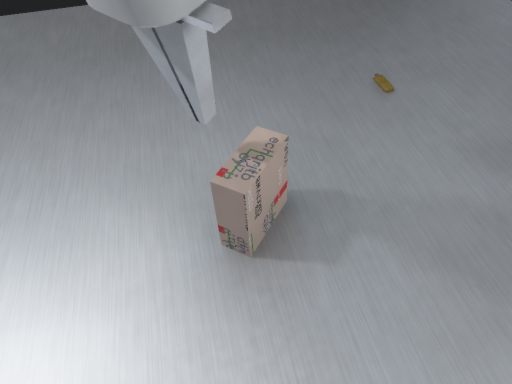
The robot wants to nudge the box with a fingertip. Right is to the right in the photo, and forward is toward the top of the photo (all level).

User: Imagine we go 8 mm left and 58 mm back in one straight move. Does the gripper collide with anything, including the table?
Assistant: No.
